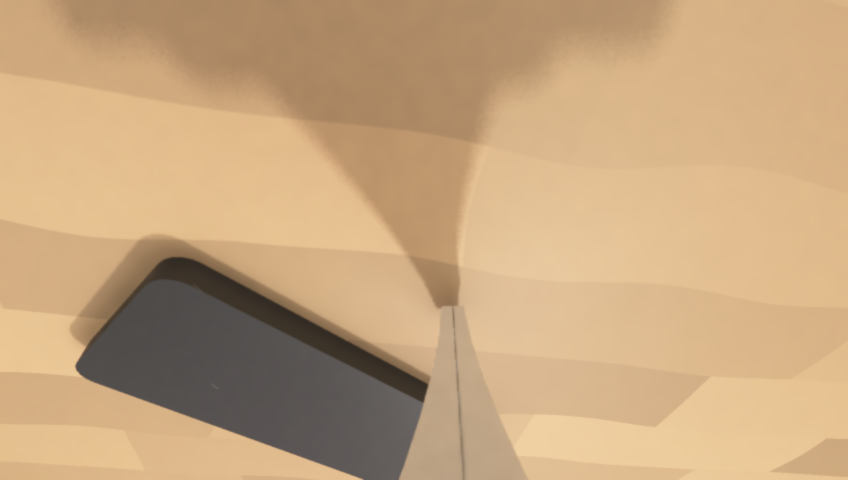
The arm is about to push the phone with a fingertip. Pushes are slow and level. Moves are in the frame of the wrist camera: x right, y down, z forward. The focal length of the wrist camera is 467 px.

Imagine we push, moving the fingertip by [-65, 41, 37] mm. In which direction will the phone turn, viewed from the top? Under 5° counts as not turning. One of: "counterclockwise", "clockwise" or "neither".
counterclockwise

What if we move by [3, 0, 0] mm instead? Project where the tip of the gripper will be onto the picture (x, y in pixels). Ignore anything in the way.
[459, 316]
